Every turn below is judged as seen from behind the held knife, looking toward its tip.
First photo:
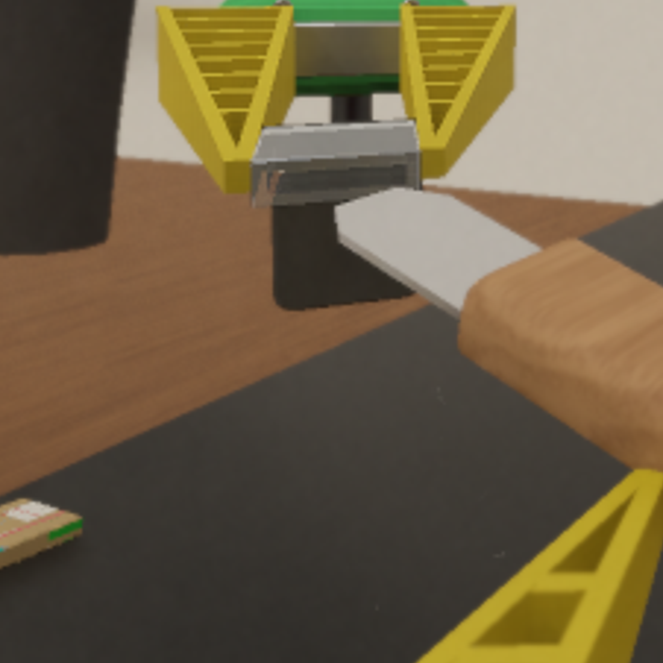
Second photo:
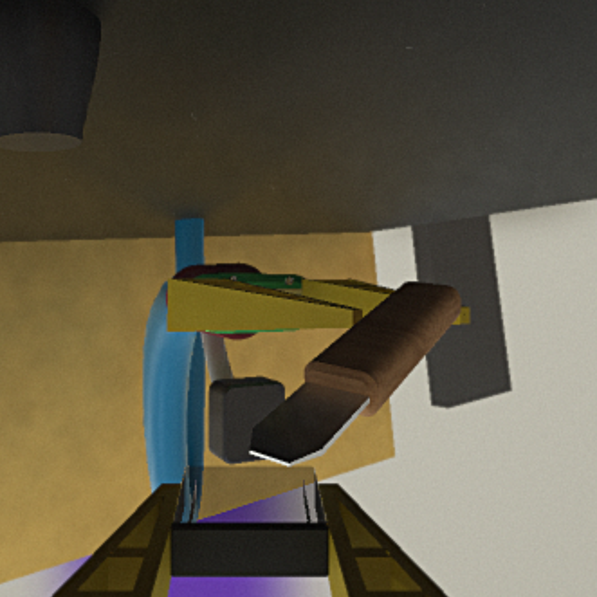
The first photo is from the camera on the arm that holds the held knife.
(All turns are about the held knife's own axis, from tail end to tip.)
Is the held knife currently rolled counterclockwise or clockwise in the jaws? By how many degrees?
Clockwise, 23 deg
